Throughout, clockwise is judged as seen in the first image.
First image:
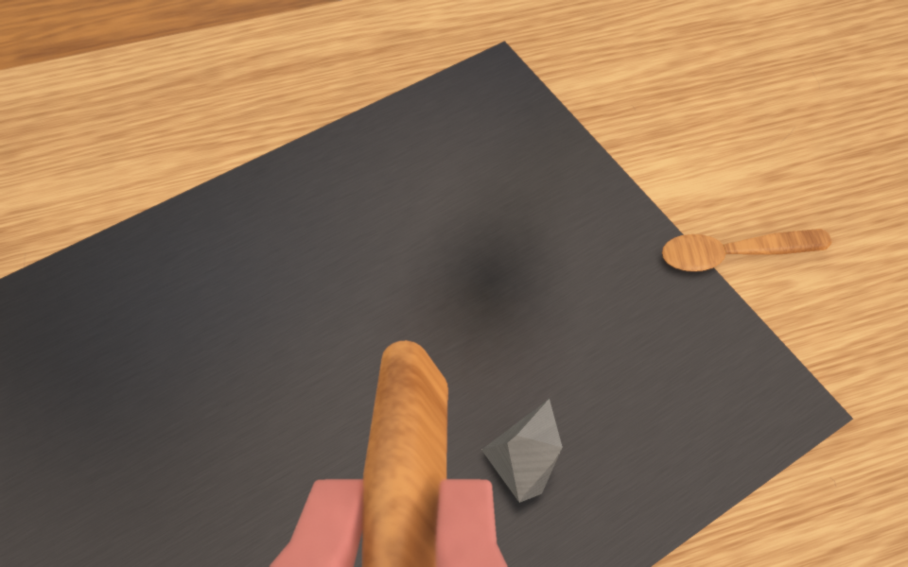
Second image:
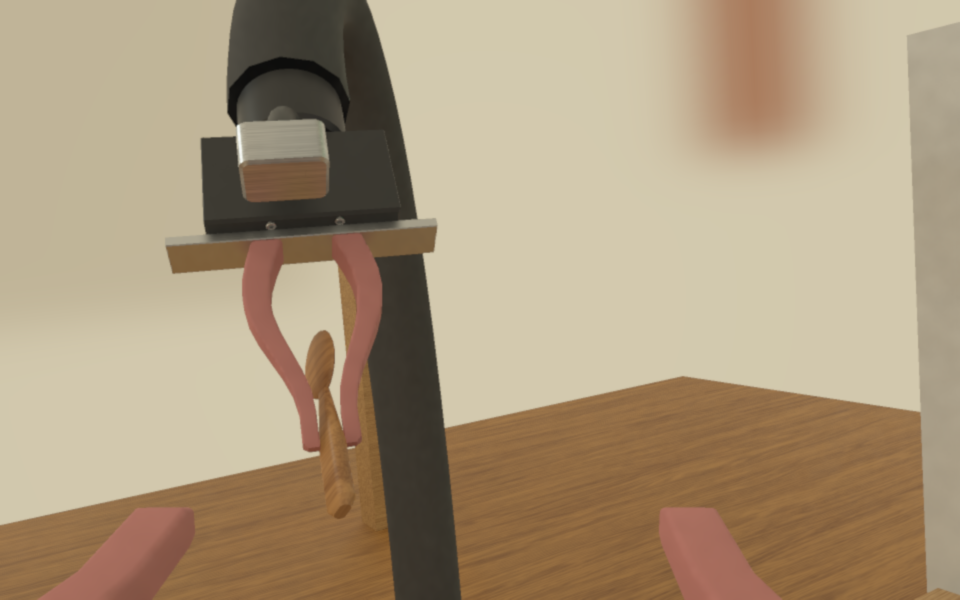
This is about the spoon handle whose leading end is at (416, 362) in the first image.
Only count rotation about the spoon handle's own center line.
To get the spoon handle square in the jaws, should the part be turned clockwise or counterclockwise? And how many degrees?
30.2° clockwise

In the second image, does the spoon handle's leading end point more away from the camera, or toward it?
Toward
